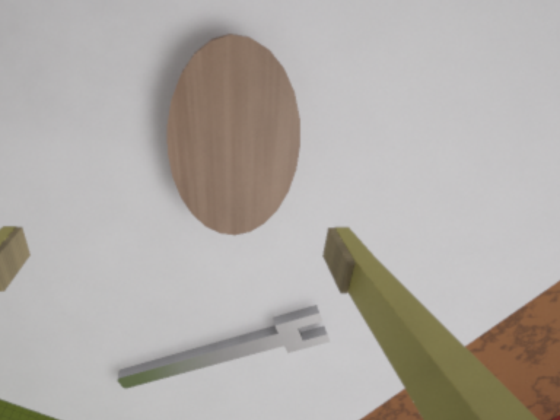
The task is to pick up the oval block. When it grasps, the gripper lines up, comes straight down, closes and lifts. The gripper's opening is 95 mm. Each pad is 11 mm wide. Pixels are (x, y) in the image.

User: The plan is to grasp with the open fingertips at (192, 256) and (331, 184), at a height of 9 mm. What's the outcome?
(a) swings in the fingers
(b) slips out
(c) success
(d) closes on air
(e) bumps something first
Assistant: b
